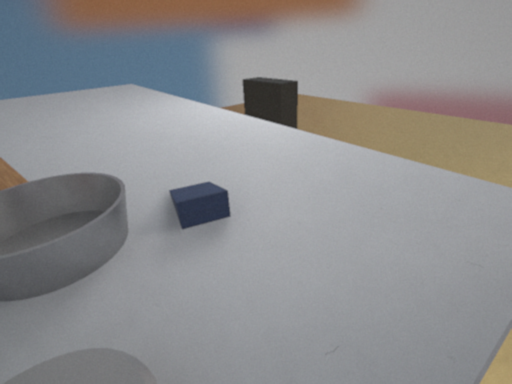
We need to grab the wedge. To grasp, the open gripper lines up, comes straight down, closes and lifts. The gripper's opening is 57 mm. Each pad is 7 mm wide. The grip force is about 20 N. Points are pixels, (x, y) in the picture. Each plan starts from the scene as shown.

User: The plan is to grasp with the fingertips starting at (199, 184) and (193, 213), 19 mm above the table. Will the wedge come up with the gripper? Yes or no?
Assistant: No

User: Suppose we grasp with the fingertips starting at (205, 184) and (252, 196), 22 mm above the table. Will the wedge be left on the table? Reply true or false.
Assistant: true

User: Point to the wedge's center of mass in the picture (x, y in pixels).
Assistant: (198, 200)

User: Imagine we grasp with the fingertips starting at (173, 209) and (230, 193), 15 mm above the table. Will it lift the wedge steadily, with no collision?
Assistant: Yes
